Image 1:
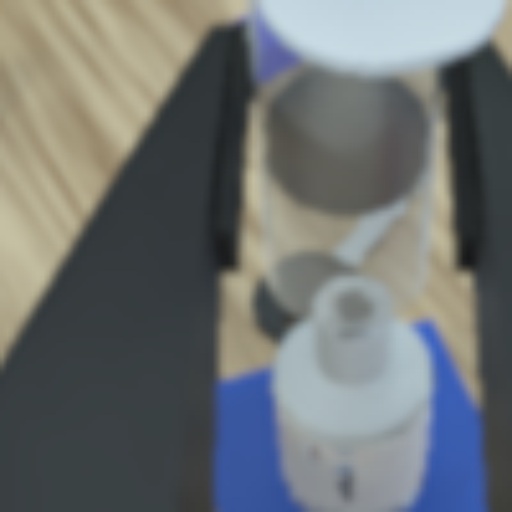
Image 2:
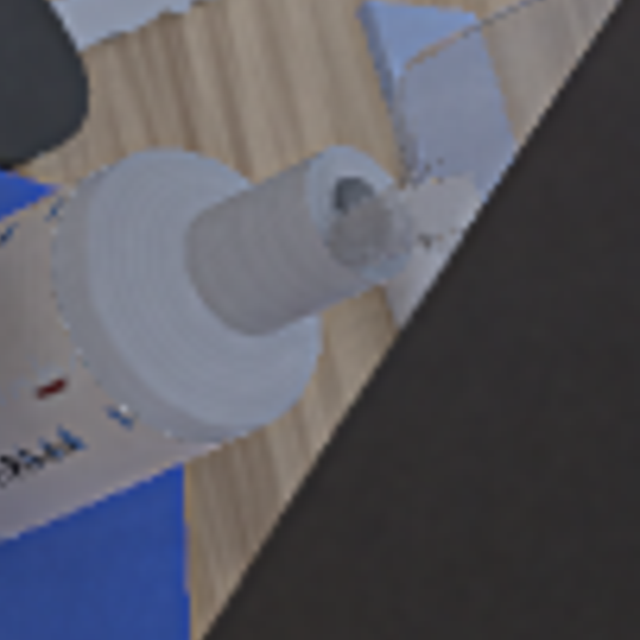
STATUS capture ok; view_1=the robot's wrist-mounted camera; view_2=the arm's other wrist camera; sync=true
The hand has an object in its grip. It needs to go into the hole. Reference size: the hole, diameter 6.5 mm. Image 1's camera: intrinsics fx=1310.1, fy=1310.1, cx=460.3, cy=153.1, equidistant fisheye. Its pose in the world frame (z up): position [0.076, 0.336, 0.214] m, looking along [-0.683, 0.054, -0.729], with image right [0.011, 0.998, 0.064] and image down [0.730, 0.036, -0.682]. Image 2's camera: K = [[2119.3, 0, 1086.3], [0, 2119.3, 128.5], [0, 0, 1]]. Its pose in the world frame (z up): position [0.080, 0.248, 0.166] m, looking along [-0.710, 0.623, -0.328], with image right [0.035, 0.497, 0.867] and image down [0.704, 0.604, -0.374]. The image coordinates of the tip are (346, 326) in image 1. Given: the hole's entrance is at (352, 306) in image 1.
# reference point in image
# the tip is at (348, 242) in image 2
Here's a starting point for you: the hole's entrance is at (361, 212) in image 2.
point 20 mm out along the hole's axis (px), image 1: (353, 220)
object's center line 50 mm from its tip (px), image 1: (347, 87)
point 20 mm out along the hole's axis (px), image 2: (552, 121)
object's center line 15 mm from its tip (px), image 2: (492, 176)
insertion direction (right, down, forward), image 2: [-0.87, 0.37, 0.33]
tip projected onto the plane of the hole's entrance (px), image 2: (344, 243)
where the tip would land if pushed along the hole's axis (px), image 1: (346, 328)
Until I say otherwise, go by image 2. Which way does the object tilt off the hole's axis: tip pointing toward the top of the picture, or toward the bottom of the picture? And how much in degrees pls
up, 1°
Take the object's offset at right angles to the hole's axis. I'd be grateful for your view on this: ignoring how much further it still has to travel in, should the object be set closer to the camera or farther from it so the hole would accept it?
farther
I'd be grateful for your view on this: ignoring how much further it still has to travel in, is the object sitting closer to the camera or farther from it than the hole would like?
closer
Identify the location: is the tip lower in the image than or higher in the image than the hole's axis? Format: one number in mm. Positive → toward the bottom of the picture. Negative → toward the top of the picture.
2
